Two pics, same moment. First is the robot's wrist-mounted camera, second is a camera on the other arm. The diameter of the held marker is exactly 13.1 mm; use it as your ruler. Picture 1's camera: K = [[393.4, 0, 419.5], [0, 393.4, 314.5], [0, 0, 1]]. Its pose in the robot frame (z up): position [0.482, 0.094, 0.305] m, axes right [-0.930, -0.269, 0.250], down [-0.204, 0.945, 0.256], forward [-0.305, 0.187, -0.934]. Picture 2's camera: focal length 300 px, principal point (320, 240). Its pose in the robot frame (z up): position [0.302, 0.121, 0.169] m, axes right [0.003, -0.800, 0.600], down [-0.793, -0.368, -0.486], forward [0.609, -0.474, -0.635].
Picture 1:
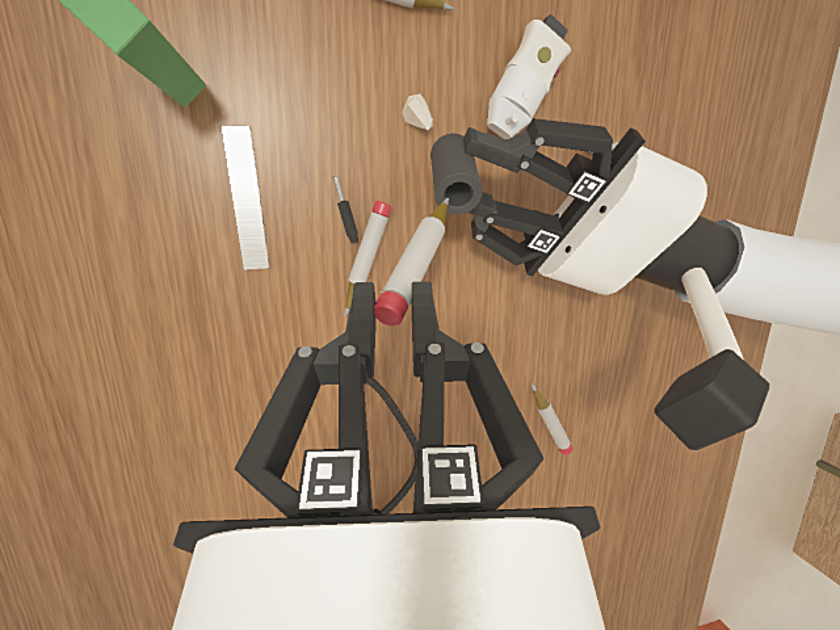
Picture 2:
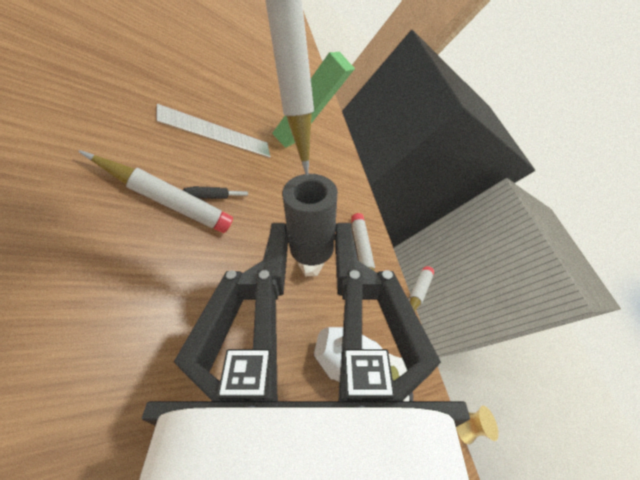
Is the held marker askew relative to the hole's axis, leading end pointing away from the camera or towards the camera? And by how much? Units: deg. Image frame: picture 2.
towards, 20°
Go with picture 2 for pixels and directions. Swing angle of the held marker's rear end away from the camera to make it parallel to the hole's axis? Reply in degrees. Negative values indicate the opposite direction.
-20
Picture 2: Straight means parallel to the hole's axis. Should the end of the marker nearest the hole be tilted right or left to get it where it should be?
left
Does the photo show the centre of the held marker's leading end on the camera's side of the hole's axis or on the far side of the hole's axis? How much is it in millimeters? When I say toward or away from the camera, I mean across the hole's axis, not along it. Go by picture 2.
far side, 6.7 mm
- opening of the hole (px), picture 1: (458, 195)
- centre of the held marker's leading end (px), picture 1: (447, 198)
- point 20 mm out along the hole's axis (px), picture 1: (462, 217)
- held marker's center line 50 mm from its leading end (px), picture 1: (418, 255)
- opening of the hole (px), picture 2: (309, 191)
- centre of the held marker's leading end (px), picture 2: (306, 174)
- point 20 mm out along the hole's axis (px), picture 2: (308, 156)
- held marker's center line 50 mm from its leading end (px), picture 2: (290, 51)
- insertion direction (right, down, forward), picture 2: [0.00, 0.61, 0.79]
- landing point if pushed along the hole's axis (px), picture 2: (307, 181)
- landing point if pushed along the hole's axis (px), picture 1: (446, 193)
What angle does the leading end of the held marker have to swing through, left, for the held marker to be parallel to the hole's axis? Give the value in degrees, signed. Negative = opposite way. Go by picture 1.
+20
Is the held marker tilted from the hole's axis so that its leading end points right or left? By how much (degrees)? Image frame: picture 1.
right, 20°
